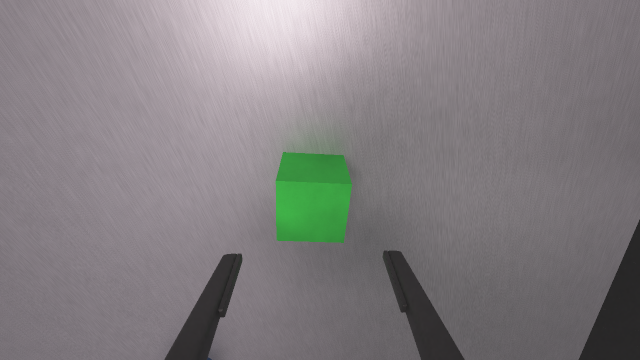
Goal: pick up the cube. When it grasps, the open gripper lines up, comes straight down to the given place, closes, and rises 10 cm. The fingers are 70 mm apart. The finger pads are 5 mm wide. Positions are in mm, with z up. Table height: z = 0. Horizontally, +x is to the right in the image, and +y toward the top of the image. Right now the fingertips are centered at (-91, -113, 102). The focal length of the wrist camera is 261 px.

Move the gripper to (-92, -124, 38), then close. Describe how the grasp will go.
It's held firmly, and lifts cleanly.

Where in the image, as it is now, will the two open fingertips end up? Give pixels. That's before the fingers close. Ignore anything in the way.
(263, 204) and (358, 202)
